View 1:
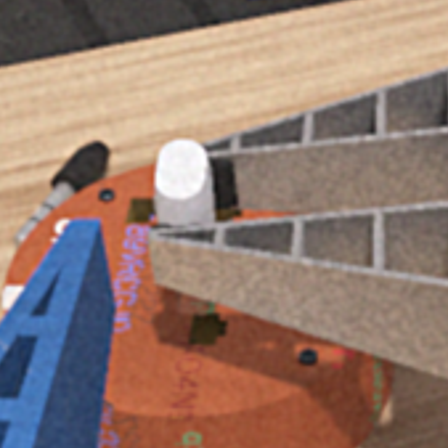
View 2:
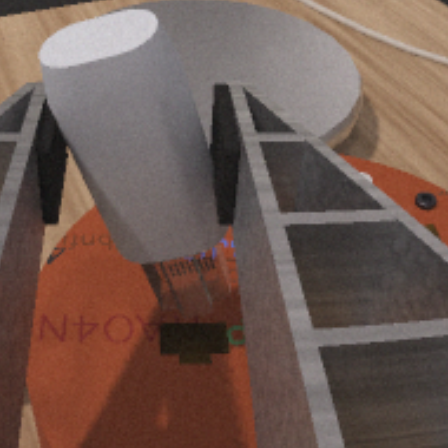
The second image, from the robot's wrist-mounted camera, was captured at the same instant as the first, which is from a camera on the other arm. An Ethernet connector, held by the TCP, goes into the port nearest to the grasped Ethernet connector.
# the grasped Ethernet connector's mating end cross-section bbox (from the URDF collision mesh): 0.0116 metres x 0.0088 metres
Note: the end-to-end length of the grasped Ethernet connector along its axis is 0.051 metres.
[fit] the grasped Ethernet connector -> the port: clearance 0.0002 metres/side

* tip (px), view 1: (194, 294)
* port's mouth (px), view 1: (204, 328)
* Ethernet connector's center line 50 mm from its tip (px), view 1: (181, 171)
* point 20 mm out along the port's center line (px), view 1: (196, 268)
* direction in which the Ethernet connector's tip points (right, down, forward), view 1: [-0.01, 0.52, 0.86]
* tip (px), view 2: (196, 289)
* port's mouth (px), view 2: (193, 338)
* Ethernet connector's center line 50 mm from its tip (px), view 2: (99, 43)
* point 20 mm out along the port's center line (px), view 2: (200, 260)
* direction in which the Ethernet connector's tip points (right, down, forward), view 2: [0.28, 0.79, 0.55]
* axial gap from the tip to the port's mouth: 11.6 mm
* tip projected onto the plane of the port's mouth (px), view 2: (192, 332)
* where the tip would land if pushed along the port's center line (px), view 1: (199, 328)

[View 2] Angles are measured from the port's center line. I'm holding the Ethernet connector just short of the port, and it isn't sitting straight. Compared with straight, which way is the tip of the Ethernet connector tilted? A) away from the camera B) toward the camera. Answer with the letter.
A

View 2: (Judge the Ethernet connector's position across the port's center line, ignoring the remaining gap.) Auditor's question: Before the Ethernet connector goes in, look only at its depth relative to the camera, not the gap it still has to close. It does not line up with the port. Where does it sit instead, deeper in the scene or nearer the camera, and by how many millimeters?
Deeper in the scene, 1.3 mm
